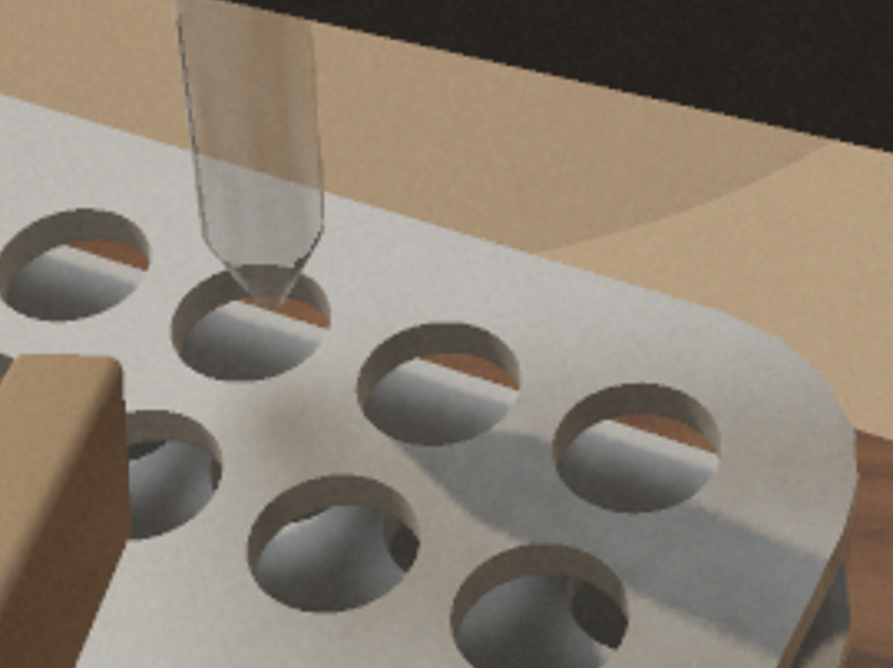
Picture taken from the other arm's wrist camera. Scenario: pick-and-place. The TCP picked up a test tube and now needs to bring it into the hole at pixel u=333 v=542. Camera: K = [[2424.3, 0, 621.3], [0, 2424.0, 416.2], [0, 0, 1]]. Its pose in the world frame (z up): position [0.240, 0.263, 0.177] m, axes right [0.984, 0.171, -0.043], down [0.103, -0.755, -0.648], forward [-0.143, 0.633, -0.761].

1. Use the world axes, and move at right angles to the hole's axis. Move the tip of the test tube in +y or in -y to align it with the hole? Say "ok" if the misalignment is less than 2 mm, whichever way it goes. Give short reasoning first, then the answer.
Move right ≈ 0.6 mm, along [0.91, 0.41, 0.00]
Move away from the camera ≈ -15.5 mm, along [-0.41, 0.91, 0.00]
y: 0.6 × 0.41 + -15.5 × 0.91 = -13.9 mm
Answer: -y
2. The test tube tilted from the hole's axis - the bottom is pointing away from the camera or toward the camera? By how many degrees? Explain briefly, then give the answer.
If it were straight, the test tube would be seen about 44° from end-on
It's seen about 42° from end-on
Its tail end leans 44 - 42 = 2° toward the camera, so its bottom points away from the camera
Answer: away, 2 degrees
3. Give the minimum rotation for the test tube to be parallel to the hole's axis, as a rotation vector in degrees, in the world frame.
[-1, -5, 0]
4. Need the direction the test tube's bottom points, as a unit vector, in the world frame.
[-0.09, 0.01, -1.00]
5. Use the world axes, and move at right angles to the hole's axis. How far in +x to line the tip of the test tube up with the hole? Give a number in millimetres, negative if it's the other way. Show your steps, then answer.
Move right ≈ 0.6 mm, along [0.91, 0.41, 0.00]
Move away from the camera ≈ -15.5 mm, along [-0.41, 0.91, 0.00]
x: 0.6 × 0.91 + -15.5 × -0.41 = 6.9 mm
Answer: 6.9
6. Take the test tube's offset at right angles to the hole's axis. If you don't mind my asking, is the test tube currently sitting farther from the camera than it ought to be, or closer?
farther
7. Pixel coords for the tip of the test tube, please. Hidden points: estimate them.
[270, 297]
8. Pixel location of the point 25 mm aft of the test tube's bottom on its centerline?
[243, 22]
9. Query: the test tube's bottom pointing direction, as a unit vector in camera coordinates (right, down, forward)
[-0.05, 0.63, 0.78]
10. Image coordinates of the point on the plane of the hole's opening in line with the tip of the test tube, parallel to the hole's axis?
[288, 378]
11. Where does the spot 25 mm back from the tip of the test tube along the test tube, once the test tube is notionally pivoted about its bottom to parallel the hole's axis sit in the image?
[207, 15]
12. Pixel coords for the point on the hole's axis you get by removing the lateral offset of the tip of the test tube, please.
[316, 463]
